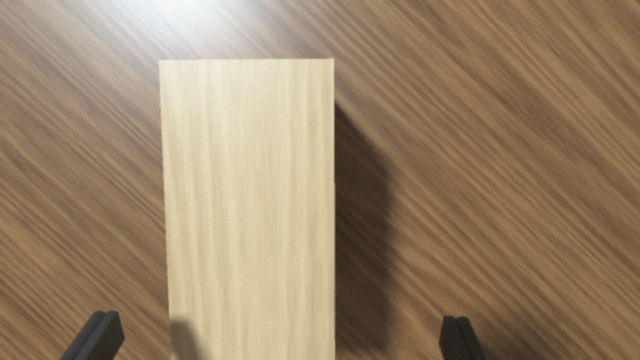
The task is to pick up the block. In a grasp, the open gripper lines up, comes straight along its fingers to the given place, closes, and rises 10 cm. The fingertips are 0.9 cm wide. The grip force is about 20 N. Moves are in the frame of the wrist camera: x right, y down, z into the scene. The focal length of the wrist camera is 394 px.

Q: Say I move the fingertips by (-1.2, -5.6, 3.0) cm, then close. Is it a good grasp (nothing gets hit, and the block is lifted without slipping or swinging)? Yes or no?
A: Yes

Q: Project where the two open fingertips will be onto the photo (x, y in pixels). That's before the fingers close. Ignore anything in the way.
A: (133, 109) and (373, 112)

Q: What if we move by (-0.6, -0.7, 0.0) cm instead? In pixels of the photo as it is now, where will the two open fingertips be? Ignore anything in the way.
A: (98, 293) and (416, 298)

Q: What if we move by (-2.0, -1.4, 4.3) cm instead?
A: (127, 237) and (344, 240)

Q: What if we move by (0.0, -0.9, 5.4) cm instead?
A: (195, 248) and (396, 250)

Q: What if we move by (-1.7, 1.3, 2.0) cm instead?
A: (100, 342) and (360, 346)

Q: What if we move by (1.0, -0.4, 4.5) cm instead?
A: (215, 266) and (429, 269)
